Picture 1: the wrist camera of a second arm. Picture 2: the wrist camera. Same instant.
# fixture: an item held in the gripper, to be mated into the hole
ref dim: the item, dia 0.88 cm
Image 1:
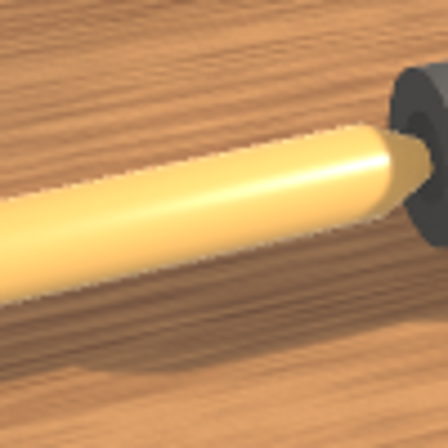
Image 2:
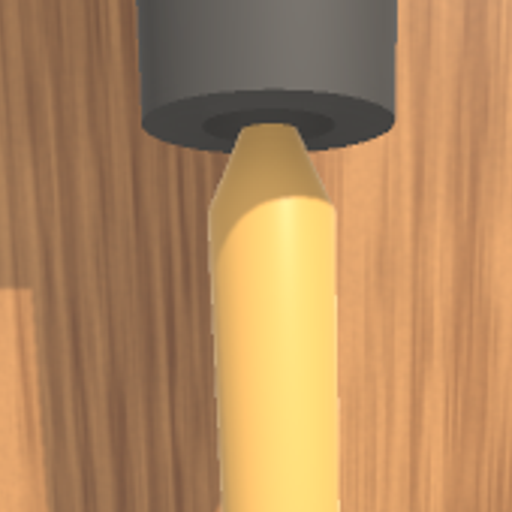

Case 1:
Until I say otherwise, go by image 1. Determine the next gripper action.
It's lined up and straight, so push it straight in.
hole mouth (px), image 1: (424, 158)
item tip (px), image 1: (422, 159)
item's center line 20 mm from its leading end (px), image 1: (218, 204)
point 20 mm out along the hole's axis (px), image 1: (219, 198)
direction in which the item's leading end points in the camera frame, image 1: [0.92, -0.23, 0.30]
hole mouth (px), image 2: (268, 127)
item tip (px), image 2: (268, 130)
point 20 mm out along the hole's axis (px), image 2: (273, 422)
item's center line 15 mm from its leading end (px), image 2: (275, 355)
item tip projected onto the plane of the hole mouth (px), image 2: (268, 127)
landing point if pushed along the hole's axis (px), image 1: (424, 159)

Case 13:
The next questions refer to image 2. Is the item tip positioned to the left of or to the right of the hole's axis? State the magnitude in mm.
0.0 mm
